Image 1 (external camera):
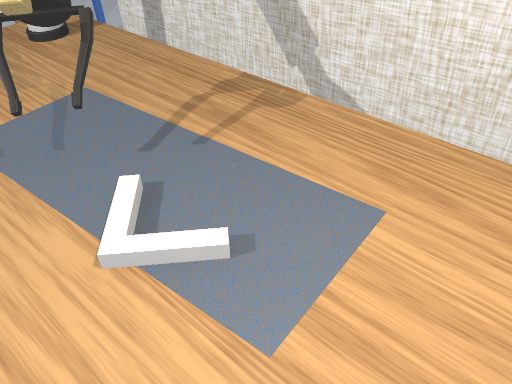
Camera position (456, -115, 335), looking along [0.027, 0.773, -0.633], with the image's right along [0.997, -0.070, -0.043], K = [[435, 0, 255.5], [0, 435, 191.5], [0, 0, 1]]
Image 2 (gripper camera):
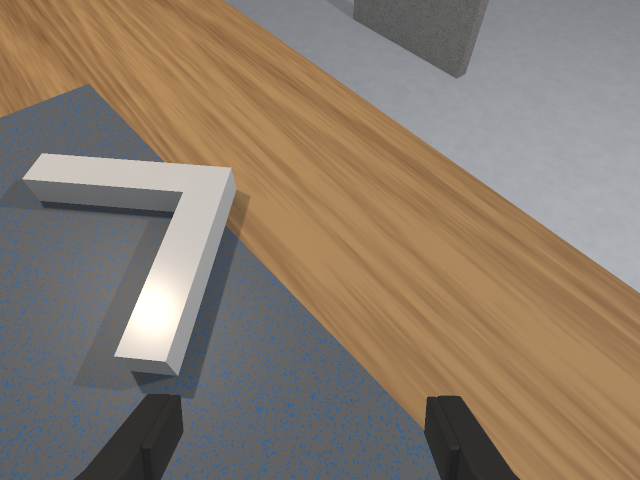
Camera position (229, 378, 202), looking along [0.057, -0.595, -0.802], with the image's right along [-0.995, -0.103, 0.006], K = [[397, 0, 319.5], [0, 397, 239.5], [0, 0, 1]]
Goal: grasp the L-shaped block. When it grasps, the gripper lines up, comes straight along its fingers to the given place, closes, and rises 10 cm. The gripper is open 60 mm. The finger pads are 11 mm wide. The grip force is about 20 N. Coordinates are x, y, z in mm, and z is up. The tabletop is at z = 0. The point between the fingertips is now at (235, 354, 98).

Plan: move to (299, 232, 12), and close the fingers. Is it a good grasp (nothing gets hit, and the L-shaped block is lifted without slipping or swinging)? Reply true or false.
false

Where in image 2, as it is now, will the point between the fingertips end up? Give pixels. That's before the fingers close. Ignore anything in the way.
(228, 226)

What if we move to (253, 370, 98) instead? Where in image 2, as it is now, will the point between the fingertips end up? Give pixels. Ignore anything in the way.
(216, 478)

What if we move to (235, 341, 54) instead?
(311, 405)
